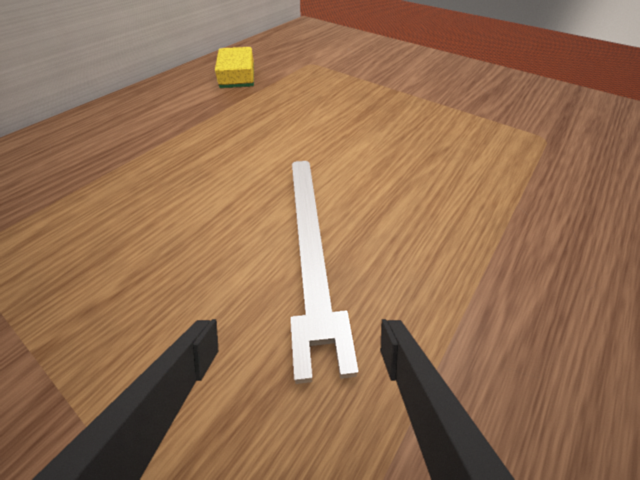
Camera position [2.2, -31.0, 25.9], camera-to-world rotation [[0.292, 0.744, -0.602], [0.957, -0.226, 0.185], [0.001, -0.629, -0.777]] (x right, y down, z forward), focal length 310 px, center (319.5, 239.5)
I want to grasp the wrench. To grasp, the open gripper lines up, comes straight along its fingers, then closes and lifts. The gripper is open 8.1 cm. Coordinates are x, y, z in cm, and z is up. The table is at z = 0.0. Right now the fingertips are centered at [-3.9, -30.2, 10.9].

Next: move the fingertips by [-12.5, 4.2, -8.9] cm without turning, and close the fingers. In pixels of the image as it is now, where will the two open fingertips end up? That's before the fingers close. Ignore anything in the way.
[272, 241] and [354, 241]

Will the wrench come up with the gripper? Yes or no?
No

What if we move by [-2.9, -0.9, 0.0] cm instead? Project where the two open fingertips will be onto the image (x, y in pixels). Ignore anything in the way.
[195, 290] and [343, 290]

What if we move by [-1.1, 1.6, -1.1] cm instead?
[250, 316] and [395, 316]

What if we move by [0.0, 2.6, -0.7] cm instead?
[271, 326] and [424, 326]
